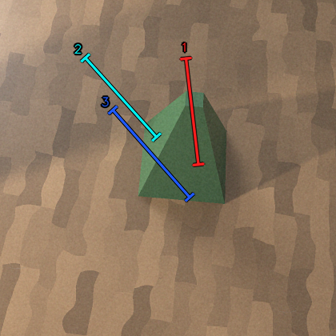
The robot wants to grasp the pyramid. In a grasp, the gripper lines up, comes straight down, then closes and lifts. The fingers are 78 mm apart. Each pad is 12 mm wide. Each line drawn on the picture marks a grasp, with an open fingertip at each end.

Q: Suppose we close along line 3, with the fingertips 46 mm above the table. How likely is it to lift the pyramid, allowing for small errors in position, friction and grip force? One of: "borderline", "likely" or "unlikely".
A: unlikely
